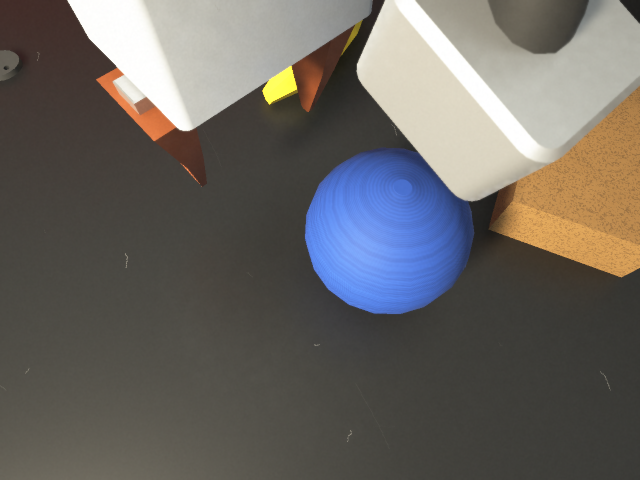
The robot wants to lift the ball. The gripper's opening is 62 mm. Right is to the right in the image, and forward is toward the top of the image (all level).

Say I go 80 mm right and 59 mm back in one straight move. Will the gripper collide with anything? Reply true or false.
true
